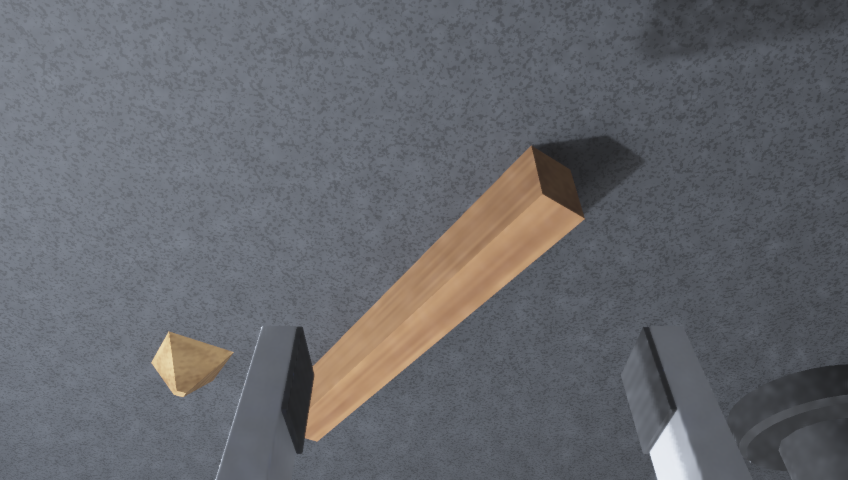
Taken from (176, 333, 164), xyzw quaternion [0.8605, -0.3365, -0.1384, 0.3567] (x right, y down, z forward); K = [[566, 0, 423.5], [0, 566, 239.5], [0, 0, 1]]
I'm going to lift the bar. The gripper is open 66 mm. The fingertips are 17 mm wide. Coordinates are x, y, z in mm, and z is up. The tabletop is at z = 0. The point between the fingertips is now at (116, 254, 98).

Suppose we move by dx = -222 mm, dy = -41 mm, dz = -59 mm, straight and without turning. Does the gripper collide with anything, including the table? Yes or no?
No

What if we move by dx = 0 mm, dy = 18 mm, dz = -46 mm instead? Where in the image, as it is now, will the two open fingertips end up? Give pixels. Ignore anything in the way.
(278, 161) and (546, 161)

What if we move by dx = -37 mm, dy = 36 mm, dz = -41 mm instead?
(127, 211) and (386, 212)

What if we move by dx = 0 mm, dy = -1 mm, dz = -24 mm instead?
(326, 266) and (605, 266)

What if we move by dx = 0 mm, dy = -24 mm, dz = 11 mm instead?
(390, 443) and (699, 443)

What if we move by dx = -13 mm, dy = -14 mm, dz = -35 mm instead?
(335, 281) and (577, 282)

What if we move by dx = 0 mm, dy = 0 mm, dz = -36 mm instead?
(329, 228) and (593, 228)
